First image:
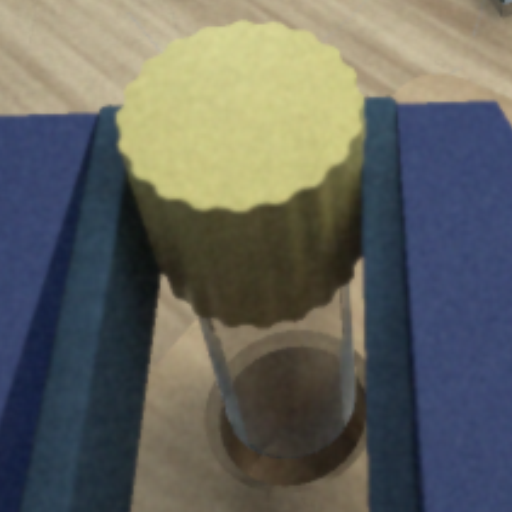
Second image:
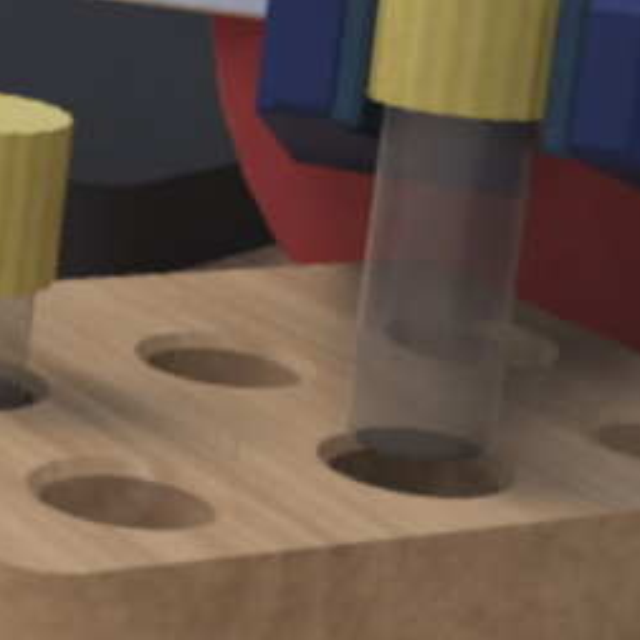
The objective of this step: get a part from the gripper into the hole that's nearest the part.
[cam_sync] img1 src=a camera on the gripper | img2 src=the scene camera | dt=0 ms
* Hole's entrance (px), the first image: (292, 406)
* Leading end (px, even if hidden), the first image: (291, 398)
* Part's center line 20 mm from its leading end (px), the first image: (269, 269)
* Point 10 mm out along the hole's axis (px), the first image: (277, 341)
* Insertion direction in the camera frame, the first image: [0.03, 0.72, 0.69]
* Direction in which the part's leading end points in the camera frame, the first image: [-0.01, 0.67, 0.74]
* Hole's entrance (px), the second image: (415, 463)
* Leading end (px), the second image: (417, 443)
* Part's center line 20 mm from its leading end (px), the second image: (453, 167)
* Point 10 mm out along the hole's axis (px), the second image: (436, 330)
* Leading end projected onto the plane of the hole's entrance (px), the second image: (414, 463)
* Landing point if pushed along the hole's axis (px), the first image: (293, 407)

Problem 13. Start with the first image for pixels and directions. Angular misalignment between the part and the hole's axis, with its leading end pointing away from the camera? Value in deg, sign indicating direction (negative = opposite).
5

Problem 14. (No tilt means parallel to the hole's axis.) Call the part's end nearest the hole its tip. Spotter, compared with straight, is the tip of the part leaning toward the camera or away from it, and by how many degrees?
Away from the camera, 5°

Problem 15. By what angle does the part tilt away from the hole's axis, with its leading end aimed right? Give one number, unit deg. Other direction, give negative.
-1

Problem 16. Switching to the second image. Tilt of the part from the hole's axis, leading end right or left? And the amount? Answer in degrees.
1 deg right
